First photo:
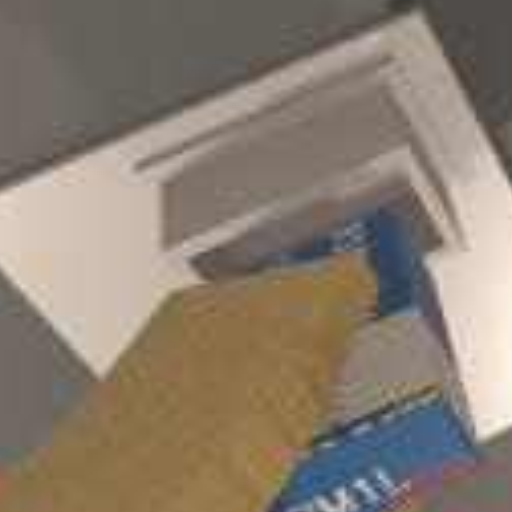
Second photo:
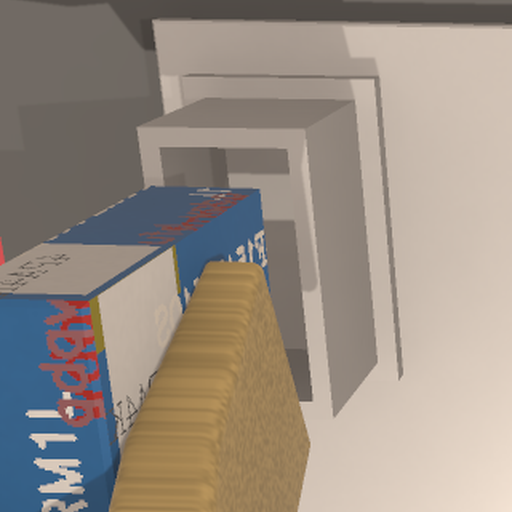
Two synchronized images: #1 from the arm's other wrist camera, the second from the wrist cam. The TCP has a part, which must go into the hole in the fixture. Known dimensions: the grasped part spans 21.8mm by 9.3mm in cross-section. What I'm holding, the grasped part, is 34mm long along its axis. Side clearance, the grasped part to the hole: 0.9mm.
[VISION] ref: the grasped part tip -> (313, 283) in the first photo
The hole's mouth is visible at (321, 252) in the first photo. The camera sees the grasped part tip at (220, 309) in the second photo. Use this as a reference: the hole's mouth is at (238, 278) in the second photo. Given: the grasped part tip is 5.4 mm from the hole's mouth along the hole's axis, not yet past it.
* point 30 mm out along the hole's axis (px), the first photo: (348, 415)
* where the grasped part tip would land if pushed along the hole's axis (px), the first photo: (310, 257)
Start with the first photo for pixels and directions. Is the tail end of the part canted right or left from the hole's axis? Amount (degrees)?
0°
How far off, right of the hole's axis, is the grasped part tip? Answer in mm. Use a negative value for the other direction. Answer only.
-1.2
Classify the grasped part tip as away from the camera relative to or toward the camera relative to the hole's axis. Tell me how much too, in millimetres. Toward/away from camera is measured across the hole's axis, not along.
away, 0.5 mm
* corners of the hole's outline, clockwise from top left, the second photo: (159, 146), (287, 148), (313, 401), (192, 400)
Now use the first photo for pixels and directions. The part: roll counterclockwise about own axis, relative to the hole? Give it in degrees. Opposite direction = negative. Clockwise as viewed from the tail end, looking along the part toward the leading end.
-1
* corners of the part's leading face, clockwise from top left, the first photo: (193, 294), (389, 209), (426, 272), (239, 355)
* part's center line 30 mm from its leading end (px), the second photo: (65, 437)
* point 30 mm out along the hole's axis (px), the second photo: (97, 389)
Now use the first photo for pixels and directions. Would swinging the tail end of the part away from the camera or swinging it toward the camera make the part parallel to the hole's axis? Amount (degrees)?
0°
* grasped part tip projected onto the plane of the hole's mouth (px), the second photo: (240, 292)
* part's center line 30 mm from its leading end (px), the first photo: (337, 459)
